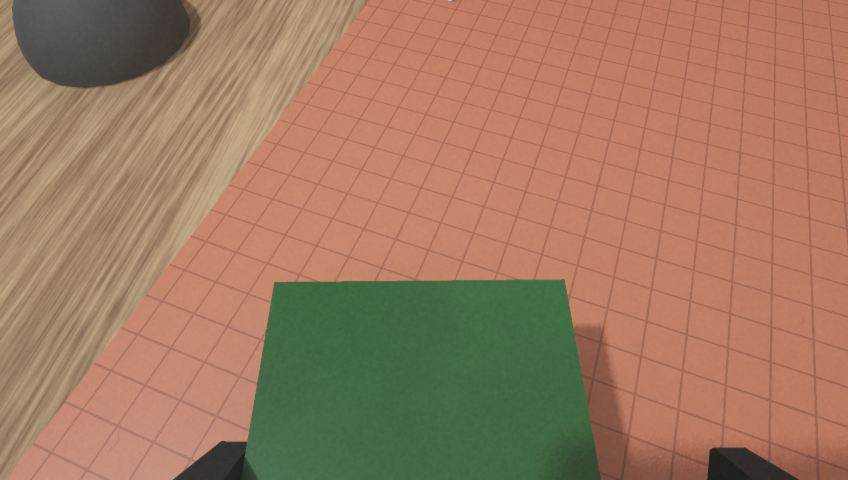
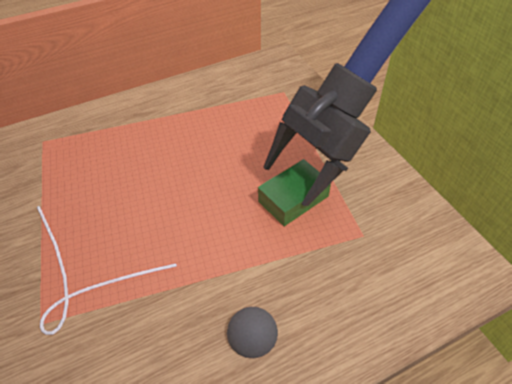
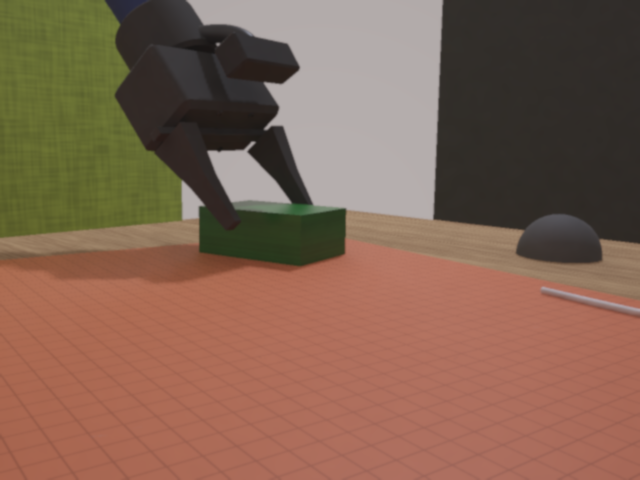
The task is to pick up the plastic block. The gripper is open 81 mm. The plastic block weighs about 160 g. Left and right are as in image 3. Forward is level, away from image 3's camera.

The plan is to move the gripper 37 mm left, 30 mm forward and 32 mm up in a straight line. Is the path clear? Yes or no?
Yes
